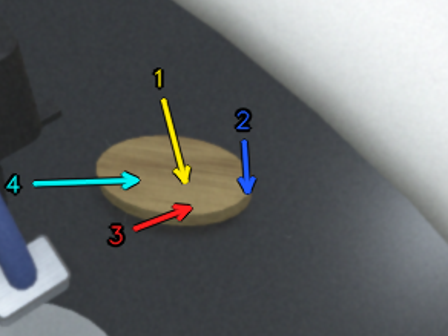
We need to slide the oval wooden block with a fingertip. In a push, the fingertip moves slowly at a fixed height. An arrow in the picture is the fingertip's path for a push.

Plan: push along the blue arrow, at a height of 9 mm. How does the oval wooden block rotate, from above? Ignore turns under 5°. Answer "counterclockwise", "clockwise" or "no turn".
clockwise
